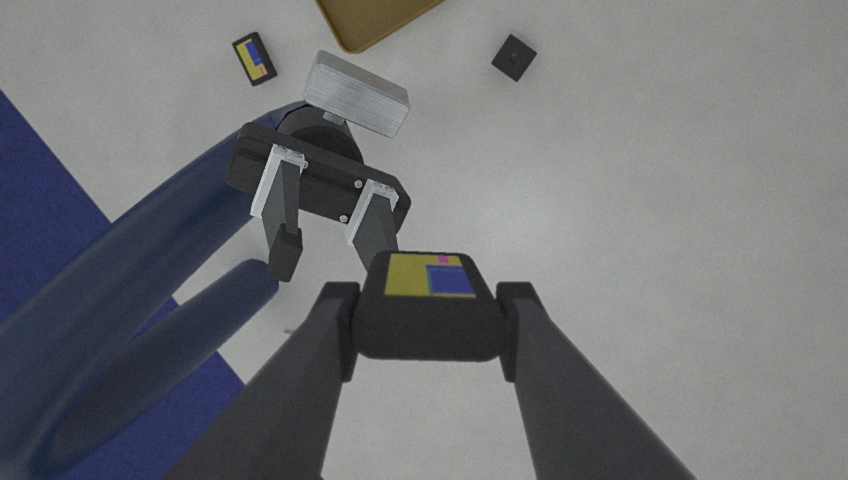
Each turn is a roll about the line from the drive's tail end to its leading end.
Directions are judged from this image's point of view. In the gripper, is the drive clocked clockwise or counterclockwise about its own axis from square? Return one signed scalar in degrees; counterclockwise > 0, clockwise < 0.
-3
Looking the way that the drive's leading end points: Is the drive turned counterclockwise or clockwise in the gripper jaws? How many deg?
Clockwise, 3°
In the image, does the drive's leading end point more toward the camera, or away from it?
Away
